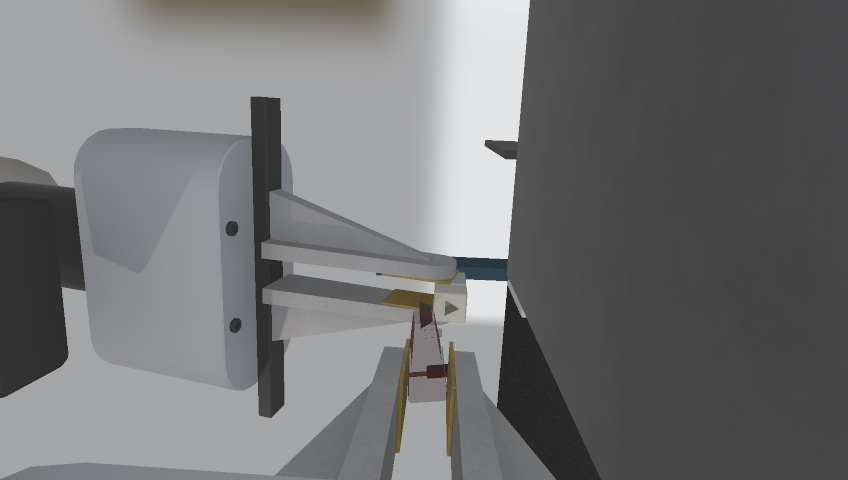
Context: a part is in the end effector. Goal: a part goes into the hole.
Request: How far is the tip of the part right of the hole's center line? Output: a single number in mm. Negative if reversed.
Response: -8.0
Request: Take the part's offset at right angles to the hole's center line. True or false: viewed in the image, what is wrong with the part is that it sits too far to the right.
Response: False
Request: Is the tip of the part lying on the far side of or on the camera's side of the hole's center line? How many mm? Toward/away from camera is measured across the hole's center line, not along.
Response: 0.4 mm to the camera's side
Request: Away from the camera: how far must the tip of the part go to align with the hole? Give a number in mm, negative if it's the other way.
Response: 0.4
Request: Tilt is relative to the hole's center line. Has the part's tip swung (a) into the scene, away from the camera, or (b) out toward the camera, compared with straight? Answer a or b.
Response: b
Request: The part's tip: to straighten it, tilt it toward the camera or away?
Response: Away, by 4°.
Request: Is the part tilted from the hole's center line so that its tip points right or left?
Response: Left
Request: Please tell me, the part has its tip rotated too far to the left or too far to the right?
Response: Too far to the left.
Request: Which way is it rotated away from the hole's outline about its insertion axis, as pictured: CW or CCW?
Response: CCW
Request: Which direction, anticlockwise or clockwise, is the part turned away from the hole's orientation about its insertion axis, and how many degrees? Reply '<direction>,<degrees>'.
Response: anticlockwise,7
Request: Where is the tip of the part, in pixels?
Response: (423, 306)
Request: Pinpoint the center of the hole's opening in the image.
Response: (449, 308)
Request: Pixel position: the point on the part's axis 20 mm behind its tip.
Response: (425, 339)
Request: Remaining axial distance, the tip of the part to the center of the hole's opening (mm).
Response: 0.3 mm
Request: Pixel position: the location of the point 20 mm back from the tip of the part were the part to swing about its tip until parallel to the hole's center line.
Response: (420, 333)
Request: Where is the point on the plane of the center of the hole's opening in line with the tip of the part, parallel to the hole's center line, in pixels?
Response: (423, 305)
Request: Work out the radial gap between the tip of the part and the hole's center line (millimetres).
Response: 8.0
